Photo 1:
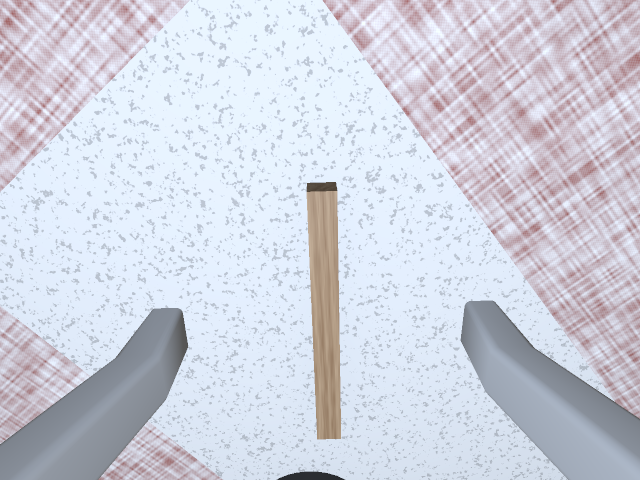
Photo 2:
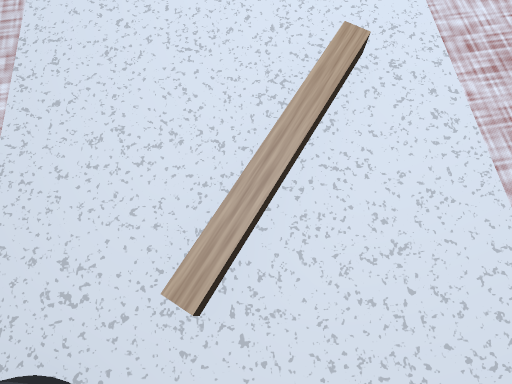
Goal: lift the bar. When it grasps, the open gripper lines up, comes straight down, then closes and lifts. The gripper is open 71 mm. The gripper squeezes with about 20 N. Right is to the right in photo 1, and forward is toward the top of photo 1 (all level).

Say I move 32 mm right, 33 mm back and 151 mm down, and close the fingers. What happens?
A finger hits the bar on the way in.

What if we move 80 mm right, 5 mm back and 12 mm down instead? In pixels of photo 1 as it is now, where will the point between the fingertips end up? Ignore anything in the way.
(604, 314)

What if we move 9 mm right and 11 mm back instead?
(357, 362)

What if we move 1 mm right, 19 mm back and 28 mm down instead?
(326, 326)
